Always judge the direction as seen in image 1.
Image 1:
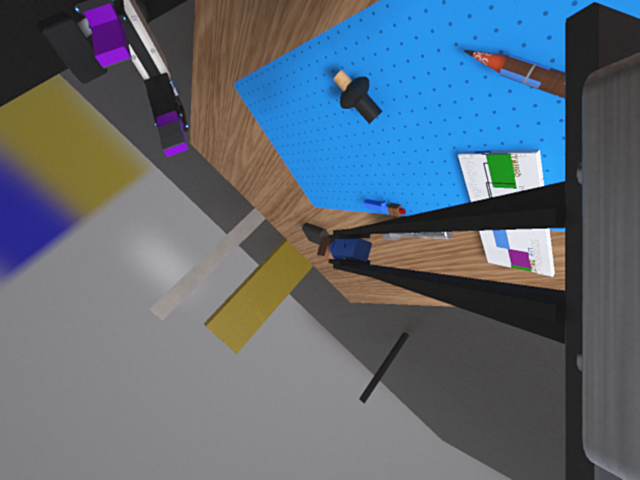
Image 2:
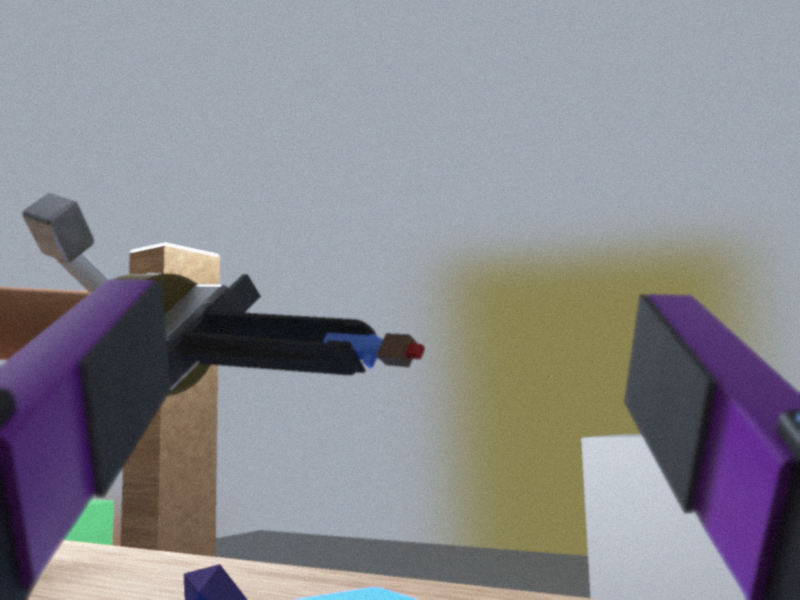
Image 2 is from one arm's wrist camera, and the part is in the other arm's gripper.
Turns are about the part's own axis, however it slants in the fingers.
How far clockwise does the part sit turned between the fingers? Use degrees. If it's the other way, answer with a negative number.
18
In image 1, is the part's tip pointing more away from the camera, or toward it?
away
